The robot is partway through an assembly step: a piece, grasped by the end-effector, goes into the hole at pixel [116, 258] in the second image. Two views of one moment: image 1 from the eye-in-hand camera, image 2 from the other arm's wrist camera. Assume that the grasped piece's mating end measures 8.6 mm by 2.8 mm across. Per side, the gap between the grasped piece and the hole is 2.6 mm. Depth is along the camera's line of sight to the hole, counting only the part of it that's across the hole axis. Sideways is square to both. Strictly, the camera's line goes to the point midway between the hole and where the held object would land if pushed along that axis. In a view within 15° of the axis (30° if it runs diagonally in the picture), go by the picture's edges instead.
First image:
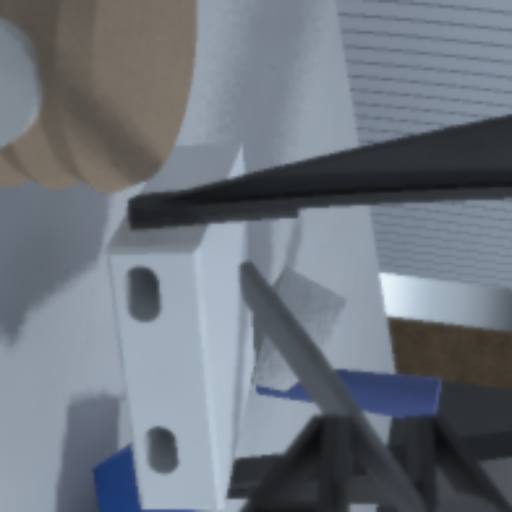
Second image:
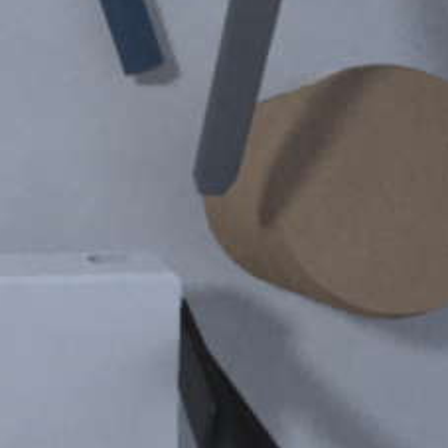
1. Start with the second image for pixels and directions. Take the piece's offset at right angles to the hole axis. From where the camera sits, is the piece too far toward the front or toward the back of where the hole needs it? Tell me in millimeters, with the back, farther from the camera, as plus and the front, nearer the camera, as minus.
-21.2 mm
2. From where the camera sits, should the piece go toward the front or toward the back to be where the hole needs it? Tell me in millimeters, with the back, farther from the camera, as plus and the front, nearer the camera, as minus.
+21.2 mm
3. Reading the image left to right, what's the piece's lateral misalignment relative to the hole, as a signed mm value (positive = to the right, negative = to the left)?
+19.1 mm
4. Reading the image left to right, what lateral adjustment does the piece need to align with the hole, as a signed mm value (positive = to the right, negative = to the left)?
-19.1 mm
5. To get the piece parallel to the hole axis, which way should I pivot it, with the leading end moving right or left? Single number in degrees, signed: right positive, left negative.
8
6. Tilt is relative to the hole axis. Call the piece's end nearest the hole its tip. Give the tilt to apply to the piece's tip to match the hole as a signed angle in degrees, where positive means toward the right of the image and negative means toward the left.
+8°
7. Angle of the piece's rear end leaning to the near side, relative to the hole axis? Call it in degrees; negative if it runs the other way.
19
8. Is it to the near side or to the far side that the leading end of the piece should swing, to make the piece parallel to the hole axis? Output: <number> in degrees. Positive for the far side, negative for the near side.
-19
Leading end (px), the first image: (243, 275)
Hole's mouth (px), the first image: (142, 294)
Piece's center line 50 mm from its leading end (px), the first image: (320, 380)
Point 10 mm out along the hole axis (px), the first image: (133, 314)
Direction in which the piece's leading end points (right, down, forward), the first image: [-0.34, -0.47, 0.81]
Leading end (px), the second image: (211, 193)
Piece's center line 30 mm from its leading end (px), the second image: (246, 39)
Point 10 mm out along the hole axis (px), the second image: (117, 216)
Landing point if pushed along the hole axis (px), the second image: (208, 291)
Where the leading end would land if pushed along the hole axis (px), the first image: (254, 238)
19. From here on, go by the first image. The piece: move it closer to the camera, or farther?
Farther
